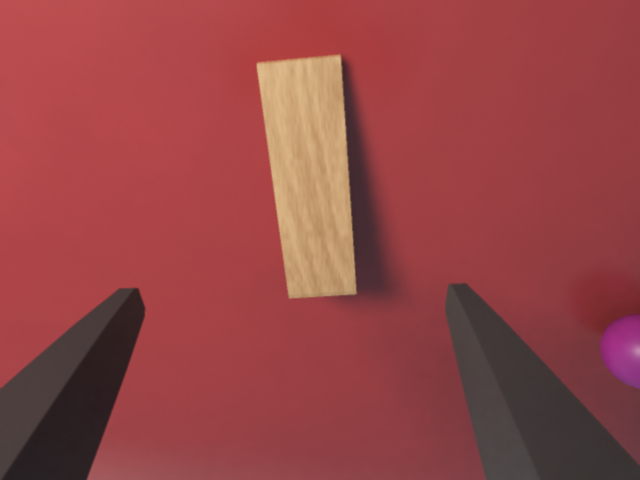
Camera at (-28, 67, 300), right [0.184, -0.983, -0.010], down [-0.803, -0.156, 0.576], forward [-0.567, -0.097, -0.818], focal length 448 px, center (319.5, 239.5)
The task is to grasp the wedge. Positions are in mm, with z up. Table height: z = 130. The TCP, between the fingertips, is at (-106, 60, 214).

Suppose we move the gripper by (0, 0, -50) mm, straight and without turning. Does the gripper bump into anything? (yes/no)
no
